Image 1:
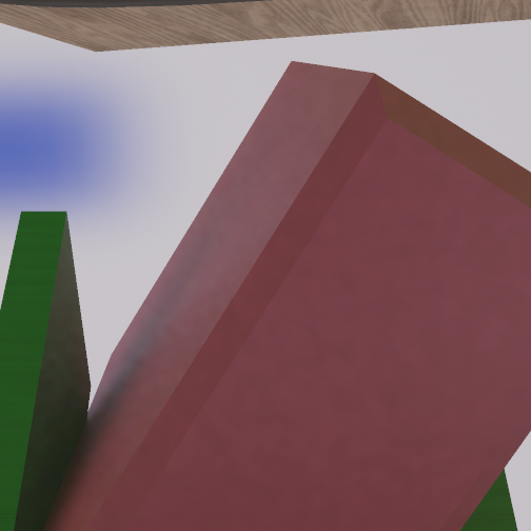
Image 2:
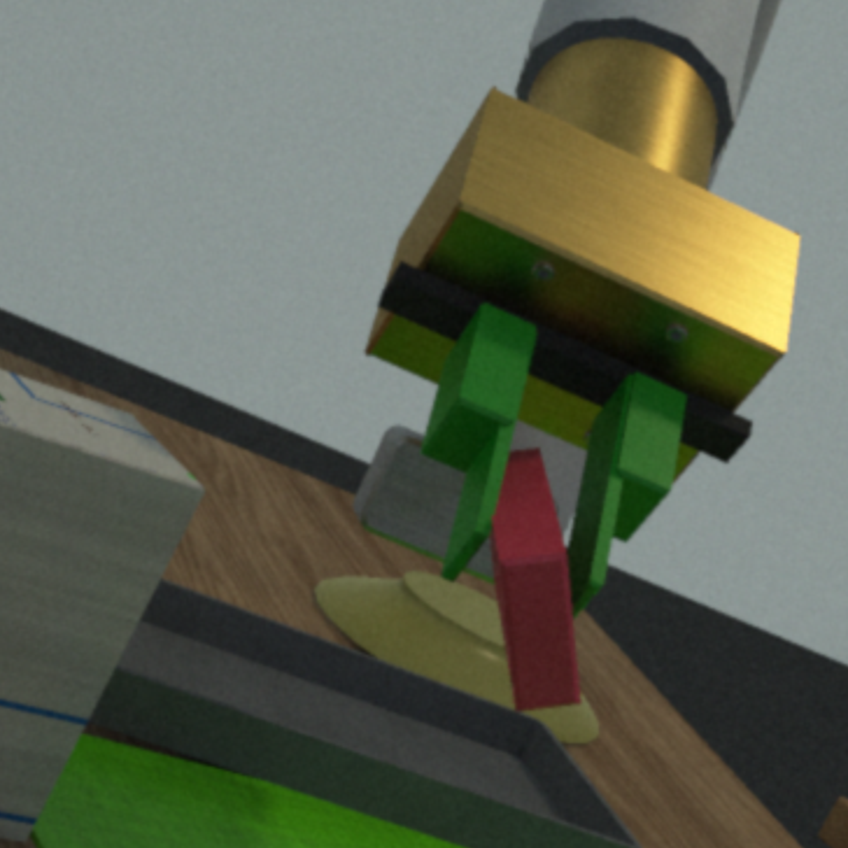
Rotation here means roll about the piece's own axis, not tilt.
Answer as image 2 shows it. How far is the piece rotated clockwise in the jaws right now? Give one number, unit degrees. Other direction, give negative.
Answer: -32
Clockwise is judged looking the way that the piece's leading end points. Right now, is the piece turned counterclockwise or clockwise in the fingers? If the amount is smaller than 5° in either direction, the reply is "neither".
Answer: clockwise
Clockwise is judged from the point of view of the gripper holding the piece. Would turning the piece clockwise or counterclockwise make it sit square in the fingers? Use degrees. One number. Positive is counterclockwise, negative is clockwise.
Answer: 32
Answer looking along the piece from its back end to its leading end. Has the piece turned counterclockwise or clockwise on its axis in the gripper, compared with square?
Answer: clockwise
